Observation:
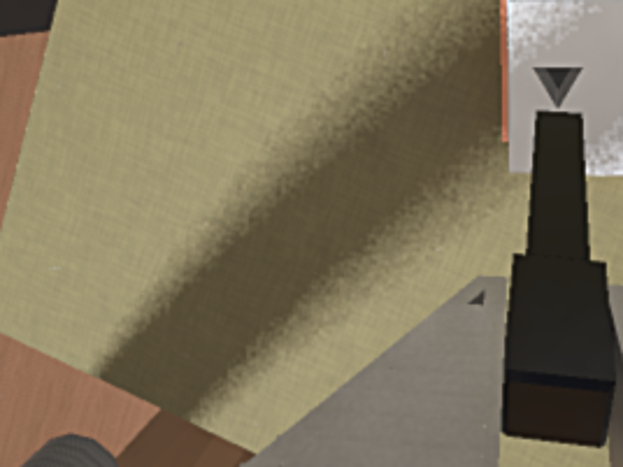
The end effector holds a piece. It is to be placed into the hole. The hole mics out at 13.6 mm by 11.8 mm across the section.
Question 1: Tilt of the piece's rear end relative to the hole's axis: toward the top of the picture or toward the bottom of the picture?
down
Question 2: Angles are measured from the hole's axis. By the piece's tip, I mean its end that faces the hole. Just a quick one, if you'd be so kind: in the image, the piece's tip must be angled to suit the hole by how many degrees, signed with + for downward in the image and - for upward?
+20°
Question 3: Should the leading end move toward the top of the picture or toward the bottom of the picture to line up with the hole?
up
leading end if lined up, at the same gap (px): (557, 96)
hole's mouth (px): (557, 81)
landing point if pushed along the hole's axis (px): (558, 103)
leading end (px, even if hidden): (558, 120)
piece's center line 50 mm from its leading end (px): (556, 299)
